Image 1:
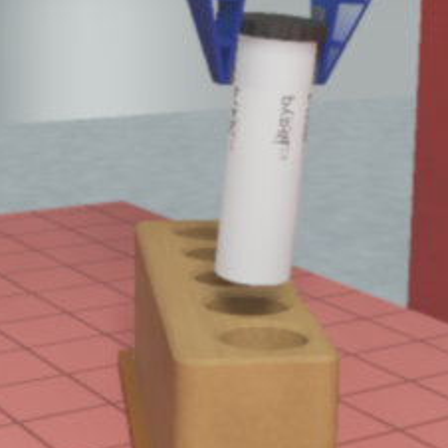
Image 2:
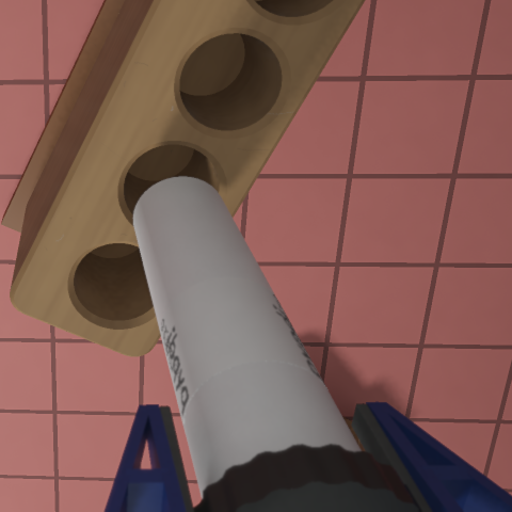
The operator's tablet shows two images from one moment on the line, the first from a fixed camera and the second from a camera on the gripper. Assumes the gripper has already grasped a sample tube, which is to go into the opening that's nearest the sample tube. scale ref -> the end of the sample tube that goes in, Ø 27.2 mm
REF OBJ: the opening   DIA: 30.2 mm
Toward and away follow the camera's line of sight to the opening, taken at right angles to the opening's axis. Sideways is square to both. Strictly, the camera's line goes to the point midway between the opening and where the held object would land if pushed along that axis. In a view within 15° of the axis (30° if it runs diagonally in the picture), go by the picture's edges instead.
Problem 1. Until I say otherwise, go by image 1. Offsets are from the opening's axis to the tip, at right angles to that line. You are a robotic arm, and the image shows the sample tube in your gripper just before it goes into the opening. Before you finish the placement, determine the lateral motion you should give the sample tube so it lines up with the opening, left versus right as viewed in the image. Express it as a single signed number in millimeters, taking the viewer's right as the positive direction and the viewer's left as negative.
-2 mm

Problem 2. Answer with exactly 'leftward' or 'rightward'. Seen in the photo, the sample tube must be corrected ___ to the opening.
leftward

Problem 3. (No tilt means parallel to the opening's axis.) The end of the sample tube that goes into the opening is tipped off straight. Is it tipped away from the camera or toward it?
away

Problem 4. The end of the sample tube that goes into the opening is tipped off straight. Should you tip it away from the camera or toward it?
toward

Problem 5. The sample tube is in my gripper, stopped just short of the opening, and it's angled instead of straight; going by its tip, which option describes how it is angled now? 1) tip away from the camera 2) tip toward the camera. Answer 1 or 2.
1

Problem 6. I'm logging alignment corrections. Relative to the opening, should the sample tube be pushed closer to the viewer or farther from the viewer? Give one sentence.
It should be pushed farther from the viewer.

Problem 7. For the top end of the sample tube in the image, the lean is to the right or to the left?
right
